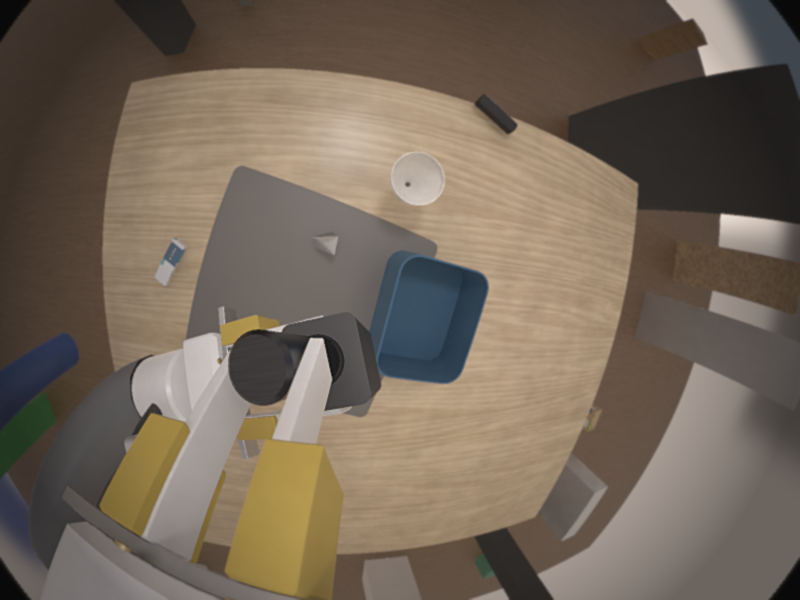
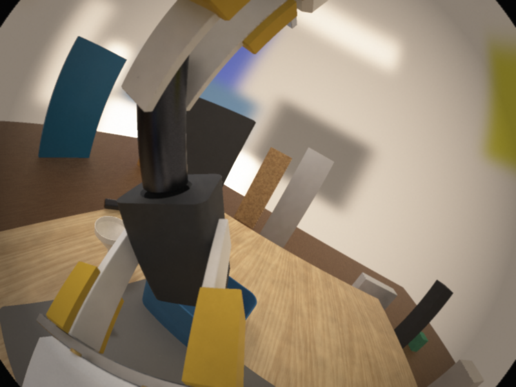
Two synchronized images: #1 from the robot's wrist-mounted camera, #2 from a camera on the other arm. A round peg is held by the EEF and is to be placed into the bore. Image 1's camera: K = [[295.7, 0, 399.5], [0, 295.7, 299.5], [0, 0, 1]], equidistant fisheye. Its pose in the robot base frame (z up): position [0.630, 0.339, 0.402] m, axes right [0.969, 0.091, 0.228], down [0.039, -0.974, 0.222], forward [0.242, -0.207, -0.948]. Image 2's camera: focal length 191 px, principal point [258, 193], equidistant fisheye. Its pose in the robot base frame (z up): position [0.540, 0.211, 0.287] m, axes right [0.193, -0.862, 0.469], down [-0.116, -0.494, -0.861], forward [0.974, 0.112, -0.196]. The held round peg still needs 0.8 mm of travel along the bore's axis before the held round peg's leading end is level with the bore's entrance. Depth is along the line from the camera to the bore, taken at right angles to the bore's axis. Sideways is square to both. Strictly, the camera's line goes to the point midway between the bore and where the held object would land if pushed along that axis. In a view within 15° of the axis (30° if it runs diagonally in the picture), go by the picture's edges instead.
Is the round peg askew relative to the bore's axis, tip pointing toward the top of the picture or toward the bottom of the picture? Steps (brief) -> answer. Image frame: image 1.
Tip at [318, 360]
50 mm back along its center line: [282, 365]
If it were straight, that would be at [283, 357]
The difference has a component of 7.7 px toward the bottom of the picture
At about 2.47 px/mm, that's 7.7 / 2.47 = 3.1 mm
Its tail end leans asin(3.1 / 50) = 4° that way, so its tip points toward the top of the picture
=> Up

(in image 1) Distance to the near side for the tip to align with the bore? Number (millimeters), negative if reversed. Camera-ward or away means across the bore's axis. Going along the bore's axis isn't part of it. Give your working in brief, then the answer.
Image 1: tip at [318, 360], bore at [318, 360]
Image 2: tip at [165, 186], bore at [166, 188]
Let g be the gap along the axis, d the offset away from image 1's camera, and s the offset downward in image 1
s ≈ -0.1 mm
In image 1 it looks 0.1 mm out along the axis: 0.28 g + 0.96 d = 0.1
In image 2 it looks 0.9 mm out along the axis: 0.95 g - 0.22 d - 0.21 s = 0.9
Solving: g = 0.9 mm, d = -0.2 mm
=> -0.2

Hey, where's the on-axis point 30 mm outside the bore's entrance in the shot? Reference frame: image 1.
[300, 359]

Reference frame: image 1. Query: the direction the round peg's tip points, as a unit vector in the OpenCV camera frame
[0.02, 0.16, 0.99]

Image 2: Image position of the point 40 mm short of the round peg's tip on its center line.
[161, 112]

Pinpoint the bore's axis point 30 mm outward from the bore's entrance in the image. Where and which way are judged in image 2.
[159, 133]

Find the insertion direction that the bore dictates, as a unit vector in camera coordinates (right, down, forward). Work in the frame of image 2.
[0.00, 0.93, 0.38]

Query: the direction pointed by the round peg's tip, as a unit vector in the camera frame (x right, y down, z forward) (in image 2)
[-0.06, 0.92, 0.39]

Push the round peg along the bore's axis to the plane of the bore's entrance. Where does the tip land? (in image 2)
[166, 187]

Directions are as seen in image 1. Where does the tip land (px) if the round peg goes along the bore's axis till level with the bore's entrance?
[318, 360]

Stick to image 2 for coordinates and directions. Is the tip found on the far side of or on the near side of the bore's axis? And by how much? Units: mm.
Far side, 0.2 mm
